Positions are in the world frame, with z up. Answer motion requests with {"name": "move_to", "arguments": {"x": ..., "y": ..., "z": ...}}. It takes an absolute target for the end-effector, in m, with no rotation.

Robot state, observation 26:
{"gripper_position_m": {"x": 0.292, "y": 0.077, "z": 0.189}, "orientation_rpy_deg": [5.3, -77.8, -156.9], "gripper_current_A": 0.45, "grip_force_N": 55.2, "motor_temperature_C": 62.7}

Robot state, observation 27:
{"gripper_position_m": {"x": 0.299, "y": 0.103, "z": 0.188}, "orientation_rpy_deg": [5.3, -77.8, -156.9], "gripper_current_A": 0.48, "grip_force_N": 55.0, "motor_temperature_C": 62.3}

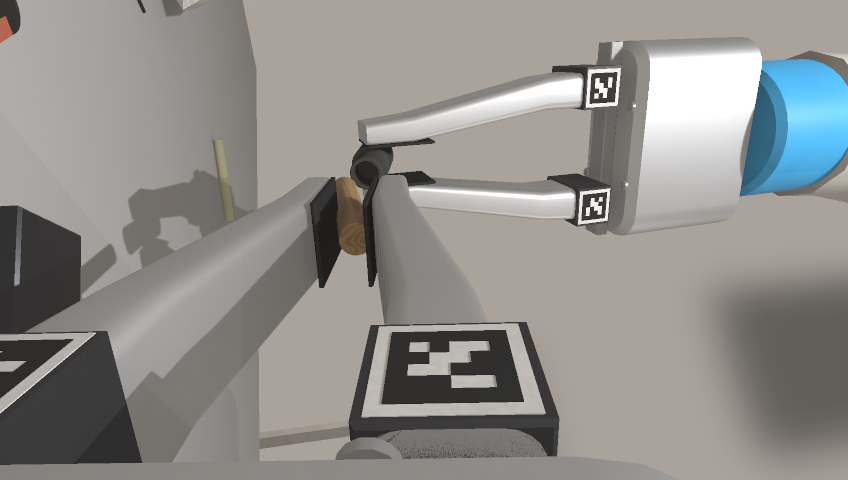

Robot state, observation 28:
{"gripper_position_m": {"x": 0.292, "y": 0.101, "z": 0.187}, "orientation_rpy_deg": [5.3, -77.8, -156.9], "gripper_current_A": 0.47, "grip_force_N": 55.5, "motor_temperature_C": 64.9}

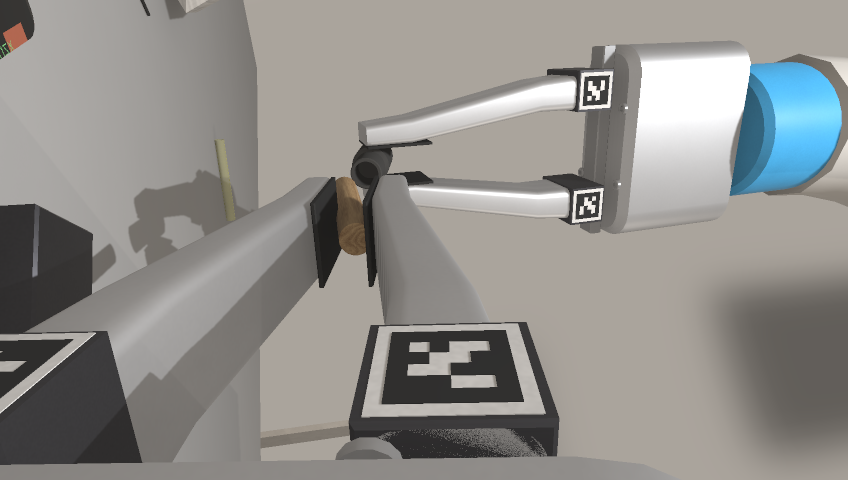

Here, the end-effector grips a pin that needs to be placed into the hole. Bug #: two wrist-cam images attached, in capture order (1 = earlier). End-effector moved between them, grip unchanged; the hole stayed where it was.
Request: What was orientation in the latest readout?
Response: [5.3, -77.8, -156.9]
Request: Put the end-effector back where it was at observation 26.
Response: {"name": "move_to", "arguments": {"x": 0.292, "y": 0.077, "z": 0.189}}
